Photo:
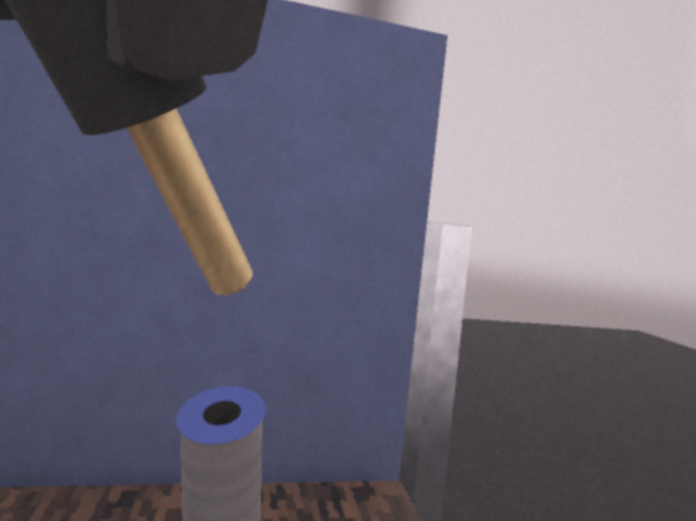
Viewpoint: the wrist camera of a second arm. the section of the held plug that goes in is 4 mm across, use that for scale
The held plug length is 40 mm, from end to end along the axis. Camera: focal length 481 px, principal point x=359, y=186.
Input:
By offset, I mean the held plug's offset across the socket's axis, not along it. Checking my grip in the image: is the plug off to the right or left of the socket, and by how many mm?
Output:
Right, 1.3 mm
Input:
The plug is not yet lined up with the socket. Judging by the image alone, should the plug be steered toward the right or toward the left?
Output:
Toward the left
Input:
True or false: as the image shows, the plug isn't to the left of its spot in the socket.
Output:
True
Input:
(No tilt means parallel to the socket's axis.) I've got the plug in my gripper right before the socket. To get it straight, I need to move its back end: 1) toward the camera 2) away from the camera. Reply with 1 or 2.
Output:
2
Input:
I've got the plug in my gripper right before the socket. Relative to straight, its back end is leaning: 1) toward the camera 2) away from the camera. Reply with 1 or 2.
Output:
1
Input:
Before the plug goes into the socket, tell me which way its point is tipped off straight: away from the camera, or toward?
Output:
Away
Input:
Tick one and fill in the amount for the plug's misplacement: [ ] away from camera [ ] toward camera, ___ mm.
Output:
Toward camera, 6.8 mm
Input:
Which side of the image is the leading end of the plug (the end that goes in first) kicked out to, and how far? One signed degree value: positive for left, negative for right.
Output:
-22°
